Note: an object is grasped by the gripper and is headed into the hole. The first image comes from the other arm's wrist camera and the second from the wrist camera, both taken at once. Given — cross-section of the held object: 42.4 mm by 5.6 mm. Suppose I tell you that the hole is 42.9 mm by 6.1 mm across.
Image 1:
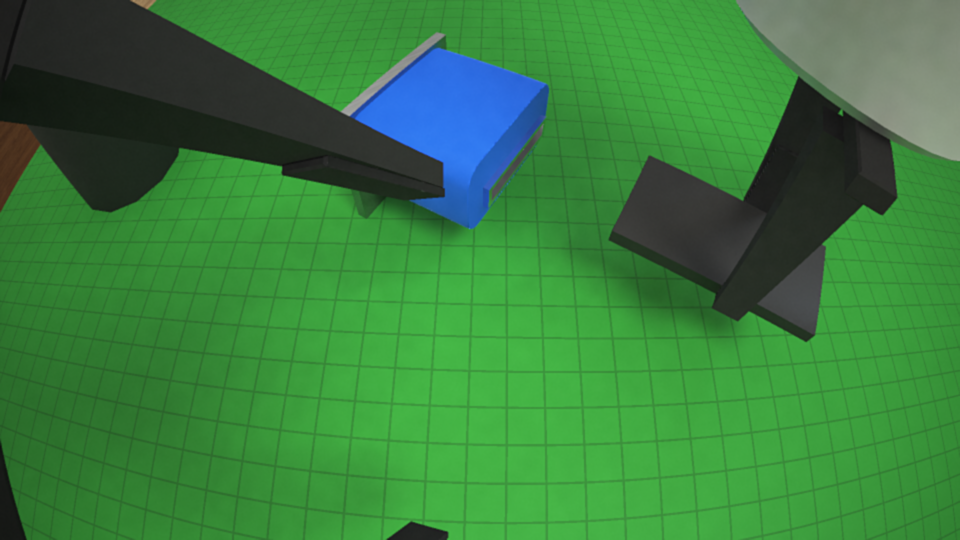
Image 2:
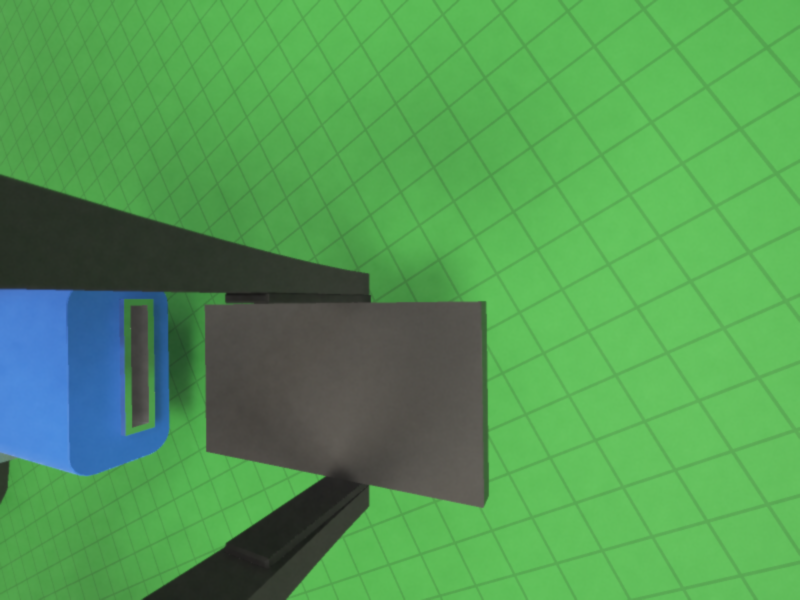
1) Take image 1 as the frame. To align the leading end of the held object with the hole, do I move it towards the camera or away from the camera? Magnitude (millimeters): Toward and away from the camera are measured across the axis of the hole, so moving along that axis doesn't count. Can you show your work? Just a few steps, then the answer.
Image 1: tip at [630, 194], hole at [519, 159]
Image 2: tip at [213, 376], hole at [140, 365]
Let g be the gap along the axis, d the offset away from image 1's camera, and s the offset downward in image 1
s ≈ -5.1 mm
In image 1 it looks 41.6 mm out along the axis: 0.96 g + 0.28 d = 41.6
In image 2 it looks 1.4 mm across the axis (down is positive): -0.84 d + 0.55 s = 1.4
Solving: g = 44.8 mm, d = -5.0 mm
Final answer: 5.0 mm away
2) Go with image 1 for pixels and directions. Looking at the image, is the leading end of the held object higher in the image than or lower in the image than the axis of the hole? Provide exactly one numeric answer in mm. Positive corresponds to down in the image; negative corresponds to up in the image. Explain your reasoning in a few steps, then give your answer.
Tip at [630, 194], hole at [519, 159]
Gap along the axis ≈ 44.7 mm
Pushed straight in, it lands at [520, 146]
Its miss has a component of 13.1 px up in the image
Scale that way ≈ 2.58 px/mm
Offset = 13.1 / 2.58 = 5.1 mm
Final answer: -5.1
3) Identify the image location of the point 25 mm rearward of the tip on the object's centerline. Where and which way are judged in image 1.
[692, 224]
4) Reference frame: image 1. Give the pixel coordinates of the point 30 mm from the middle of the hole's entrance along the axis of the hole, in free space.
[589, 190]
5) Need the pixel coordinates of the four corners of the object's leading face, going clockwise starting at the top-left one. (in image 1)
[649, 154], [645, 164], [607, 240], [611, 230]
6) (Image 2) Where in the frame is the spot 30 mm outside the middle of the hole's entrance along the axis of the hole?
[199, 370]
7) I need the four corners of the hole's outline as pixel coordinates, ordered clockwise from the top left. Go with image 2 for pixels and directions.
[130, 305], [147, 305], [149, 422], [132, 427]
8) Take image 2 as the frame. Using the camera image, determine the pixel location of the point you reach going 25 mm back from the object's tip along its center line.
[279, 382]
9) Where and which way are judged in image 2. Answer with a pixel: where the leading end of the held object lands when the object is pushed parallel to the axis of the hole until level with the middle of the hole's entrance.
[118, 367]
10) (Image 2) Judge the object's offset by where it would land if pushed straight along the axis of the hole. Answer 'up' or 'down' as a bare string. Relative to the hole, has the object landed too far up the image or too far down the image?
down
